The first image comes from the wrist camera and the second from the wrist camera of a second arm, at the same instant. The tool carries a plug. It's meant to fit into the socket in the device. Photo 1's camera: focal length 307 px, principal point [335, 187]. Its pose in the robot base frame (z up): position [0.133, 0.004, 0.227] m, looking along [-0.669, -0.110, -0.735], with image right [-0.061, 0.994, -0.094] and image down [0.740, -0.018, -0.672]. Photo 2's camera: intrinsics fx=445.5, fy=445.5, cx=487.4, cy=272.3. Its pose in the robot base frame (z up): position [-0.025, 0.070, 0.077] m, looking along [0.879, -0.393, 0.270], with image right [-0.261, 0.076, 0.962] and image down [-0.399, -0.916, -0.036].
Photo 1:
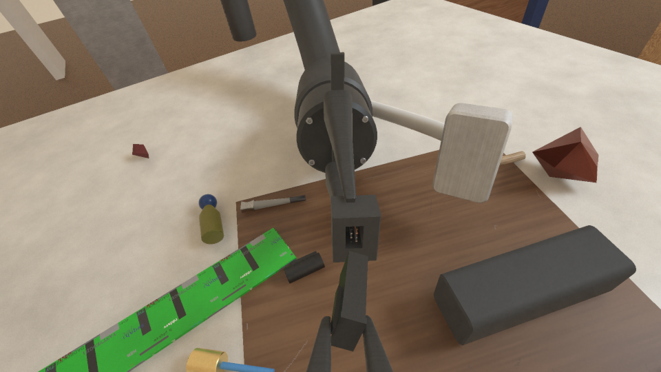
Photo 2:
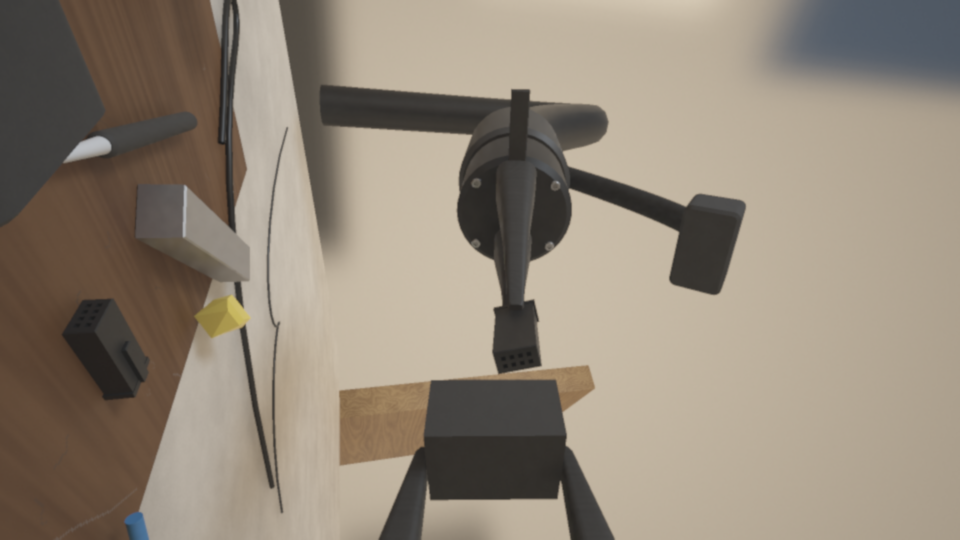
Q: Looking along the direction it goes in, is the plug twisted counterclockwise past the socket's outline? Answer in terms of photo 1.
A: No.
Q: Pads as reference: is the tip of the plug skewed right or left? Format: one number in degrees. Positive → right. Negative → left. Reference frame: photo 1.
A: 8
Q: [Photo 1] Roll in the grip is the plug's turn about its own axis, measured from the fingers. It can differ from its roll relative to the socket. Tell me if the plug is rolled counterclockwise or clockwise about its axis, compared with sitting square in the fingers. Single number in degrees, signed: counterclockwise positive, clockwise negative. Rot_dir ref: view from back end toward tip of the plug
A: -16
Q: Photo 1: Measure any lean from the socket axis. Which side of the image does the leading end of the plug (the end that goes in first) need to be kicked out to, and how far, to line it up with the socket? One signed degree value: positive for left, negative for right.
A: 9°
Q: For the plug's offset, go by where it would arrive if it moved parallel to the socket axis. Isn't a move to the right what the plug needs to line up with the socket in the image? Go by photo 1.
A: Yes
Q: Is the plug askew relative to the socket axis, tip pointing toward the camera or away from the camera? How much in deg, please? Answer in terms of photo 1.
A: away, 5°
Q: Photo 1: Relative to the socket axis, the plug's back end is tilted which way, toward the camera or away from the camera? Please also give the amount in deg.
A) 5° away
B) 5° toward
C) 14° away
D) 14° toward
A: B
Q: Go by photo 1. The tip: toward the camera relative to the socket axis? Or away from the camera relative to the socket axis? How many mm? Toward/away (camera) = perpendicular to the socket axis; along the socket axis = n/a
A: toward, 5.8 mm
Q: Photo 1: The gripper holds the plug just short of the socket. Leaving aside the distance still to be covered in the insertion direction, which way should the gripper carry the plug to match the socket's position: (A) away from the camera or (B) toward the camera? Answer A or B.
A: A
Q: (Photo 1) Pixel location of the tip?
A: [353, 265]
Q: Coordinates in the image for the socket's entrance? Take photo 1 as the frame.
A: [354, 237]
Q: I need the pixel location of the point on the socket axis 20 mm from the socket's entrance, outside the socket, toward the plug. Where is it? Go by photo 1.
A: [359, 271]
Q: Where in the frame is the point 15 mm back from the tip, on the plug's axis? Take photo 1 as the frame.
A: [350, 295]
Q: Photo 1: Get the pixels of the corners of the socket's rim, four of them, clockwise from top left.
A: [345, 226], [363, 225], [362, 248], [345, 248]
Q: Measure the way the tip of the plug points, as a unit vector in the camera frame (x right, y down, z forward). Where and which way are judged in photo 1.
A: [0.12, -0.49, 0.86]
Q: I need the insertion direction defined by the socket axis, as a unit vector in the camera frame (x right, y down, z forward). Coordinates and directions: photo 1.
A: [-0.06, -0.55, 0.83]
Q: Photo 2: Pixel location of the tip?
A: [517, 360]
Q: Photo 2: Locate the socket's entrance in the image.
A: [500, 412]
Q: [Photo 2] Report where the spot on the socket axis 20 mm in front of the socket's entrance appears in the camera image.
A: [498, 356]
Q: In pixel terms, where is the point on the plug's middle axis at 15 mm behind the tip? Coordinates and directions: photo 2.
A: [516, 334]
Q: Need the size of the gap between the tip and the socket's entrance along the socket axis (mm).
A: 21.4 mm
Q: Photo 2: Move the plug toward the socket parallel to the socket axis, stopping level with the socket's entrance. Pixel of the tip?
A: [523, 419]
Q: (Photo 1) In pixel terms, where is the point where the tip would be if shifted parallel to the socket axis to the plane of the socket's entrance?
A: [348, 228]
